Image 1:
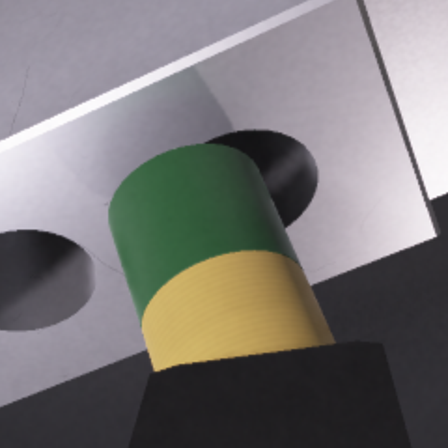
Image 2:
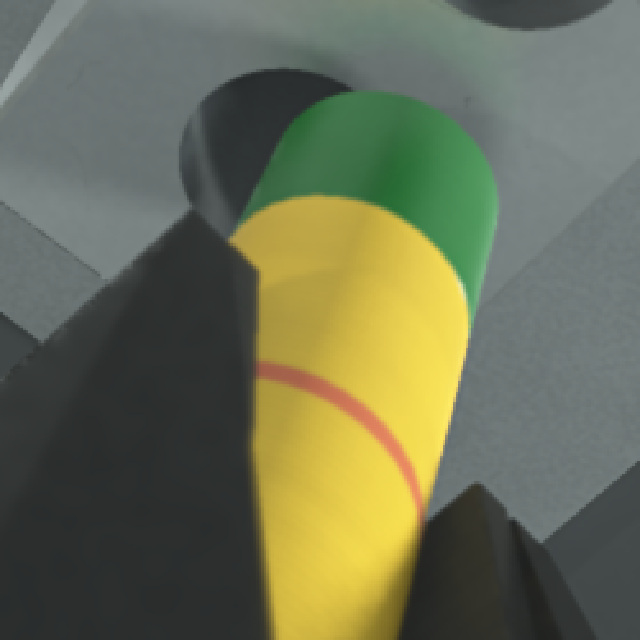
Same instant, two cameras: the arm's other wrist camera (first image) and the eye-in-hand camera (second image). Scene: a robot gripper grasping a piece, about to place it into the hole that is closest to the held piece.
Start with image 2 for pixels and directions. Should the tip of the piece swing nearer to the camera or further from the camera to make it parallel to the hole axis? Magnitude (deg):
Further, 1 deg
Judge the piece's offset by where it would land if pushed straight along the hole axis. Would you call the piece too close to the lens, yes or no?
Yes
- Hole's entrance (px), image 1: (240, 191)
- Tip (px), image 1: (184, 200)
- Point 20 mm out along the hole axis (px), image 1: (288, 357)
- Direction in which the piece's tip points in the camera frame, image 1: [-0.24, -0.78, 0.58]
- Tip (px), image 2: (384, 190)
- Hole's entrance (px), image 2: (290, 170)
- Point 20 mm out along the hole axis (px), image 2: (242, 366)
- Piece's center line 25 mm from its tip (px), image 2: (283, 460)
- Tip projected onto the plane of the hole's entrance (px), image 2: (387, 166)
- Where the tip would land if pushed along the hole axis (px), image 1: (179, 179)
